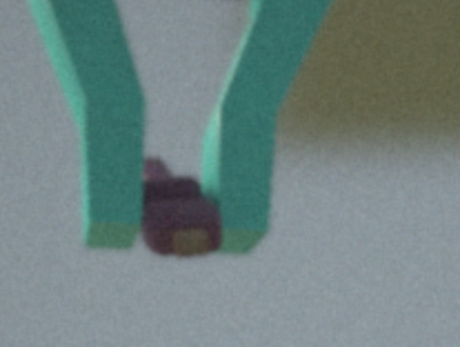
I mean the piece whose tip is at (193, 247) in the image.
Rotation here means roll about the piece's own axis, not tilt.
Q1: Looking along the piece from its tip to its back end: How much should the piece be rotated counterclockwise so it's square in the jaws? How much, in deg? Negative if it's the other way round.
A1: -8.5

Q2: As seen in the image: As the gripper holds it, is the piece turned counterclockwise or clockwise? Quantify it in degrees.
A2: 8.5 degrees counterclockwise
